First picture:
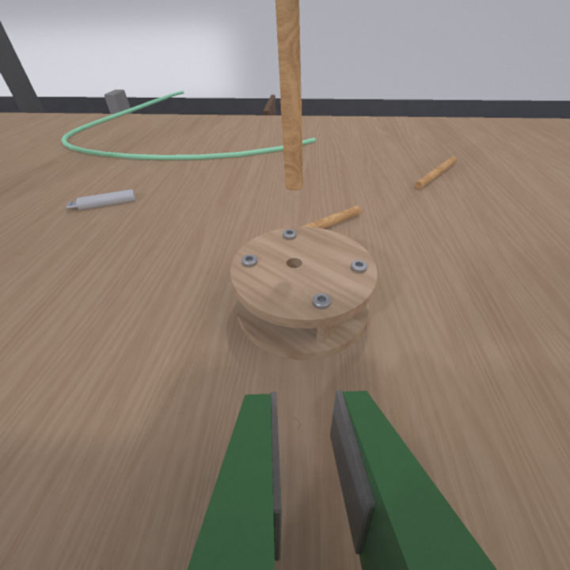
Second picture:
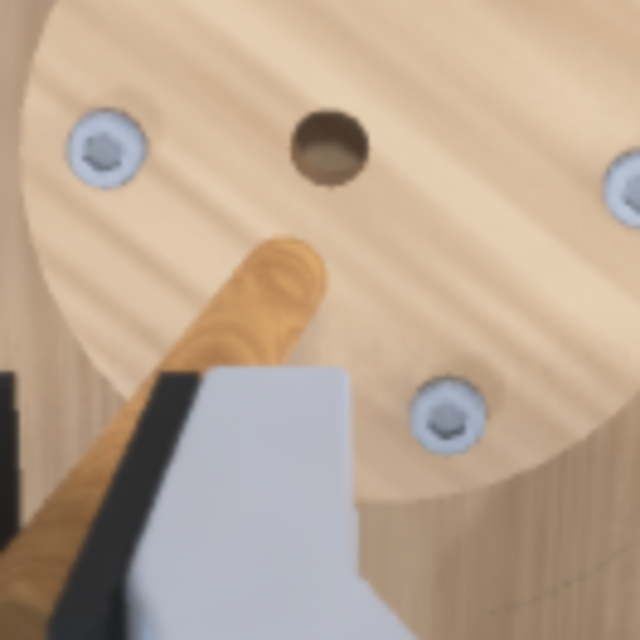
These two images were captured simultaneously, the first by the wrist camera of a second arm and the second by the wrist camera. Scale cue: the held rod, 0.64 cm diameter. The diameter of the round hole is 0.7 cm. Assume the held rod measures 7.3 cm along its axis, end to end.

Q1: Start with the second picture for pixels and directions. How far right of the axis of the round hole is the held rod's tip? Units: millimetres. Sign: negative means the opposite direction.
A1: -0.2
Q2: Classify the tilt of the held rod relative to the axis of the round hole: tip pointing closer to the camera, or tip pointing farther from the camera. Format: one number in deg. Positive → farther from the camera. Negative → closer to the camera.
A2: 5.7
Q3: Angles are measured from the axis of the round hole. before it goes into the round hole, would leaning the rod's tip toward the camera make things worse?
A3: no
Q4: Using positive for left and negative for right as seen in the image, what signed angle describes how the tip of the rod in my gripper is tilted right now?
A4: -4.6°
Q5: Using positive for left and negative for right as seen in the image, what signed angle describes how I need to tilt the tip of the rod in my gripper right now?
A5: 4.6°
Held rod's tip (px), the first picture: (294, 188)
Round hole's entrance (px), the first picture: (294, 262)
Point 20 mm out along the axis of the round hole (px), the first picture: (294, 222)
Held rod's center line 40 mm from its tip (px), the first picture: (288, 46)
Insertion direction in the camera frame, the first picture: [0.00, 0.74, 0.68]
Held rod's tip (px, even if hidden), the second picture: (285, 278)
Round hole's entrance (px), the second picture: (329, 148)
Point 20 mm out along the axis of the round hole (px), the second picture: (306, 219)
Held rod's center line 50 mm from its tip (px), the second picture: (134, 491)
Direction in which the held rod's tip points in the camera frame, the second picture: [0.05, -0.05, 1.00]
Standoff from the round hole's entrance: 34.0 mm
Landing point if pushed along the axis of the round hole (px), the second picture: (328, 147)
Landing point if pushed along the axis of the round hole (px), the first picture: (293, 262)
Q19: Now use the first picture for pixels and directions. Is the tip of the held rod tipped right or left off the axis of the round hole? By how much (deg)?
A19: Right, 2.5 degrees
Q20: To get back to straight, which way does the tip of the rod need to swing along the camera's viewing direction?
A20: Away from the camera
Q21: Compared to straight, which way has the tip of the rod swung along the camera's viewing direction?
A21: Toward the camera
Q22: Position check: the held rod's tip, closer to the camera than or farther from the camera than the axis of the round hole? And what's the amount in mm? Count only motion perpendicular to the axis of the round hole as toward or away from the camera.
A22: Farther, 0.1 mm
